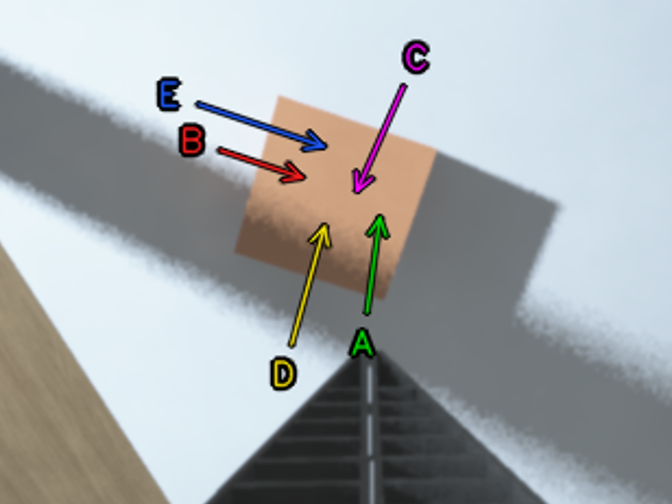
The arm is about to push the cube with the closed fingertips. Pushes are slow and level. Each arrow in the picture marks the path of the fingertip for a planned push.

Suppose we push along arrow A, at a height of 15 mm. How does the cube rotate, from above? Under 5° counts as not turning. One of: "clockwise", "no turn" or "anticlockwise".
anticlockwise
